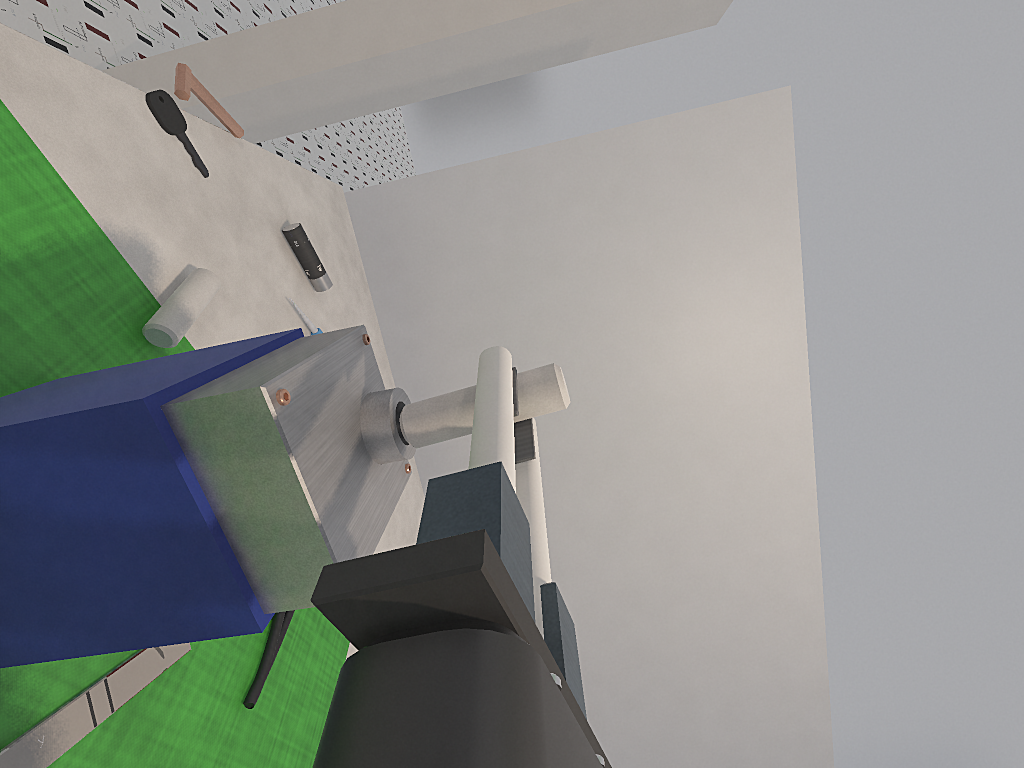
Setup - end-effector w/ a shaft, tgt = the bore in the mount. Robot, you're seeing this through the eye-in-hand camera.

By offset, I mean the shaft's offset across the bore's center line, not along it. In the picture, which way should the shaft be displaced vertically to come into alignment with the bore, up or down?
Up
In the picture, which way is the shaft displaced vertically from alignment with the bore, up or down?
Down
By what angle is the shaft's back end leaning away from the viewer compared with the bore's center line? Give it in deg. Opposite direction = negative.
-3
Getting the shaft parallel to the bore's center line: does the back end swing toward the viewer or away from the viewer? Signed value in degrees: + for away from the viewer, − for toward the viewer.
3
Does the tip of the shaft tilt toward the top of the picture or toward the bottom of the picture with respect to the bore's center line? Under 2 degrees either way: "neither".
Down
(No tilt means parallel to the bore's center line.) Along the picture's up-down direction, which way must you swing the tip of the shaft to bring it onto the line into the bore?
Upward
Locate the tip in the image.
(407, 427)
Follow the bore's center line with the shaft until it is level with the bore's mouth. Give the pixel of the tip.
(402, 428)
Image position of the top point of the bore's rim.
(400, 401)
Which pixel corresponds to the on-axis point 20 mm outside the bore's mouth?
(451, 414)
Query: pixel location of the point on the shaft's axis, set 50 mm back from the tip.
(528, 394)
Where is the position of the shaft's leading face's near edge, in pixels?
(400, 429)
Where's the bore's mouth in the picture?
(404, 423)
